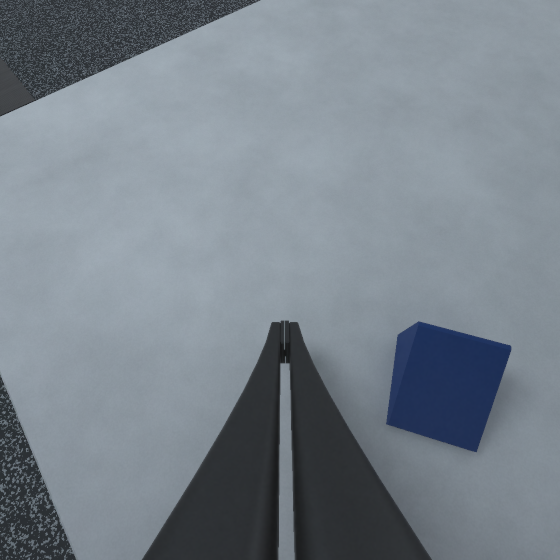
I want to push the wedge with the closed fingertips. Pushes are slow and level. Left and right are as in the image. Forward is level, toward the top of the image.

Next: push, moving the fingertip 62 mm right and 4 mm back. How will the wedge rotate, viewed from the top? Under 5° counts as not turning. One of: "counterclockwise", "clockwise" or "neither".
clockwise
